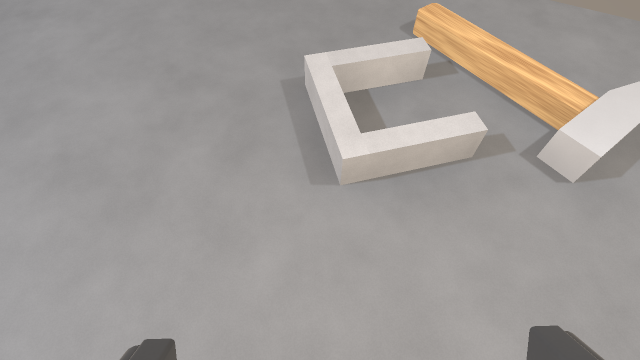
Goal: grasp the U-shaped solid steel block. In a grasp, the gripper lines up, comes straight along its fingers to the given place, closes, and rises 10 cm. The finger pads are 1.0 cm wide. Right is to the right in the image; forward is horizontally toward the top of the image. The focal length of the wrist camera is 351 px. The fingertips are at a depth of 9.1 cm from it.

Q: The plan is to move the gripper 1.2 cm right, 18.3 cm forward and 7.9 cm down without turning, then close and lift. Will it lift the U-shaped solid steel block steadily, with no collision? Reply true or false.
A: true

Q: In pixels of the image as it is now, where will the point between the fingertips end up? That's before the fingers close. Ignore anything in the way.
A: (347, 97)

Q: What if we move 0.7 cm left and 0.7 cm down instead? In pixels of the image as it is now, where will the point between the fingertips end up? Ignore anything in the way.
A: (328, 357)

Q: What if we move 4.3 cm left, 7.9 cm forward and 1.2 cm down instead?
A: (238, 146)

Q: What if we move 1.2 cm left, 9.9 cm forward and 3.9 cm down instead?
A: (312, 151)

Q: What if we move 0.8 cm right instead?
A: (386, 353)

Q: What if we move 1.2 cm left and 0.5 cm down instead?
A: (307, 356)

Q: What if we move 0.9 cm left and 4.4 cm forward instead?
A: (320, 206)
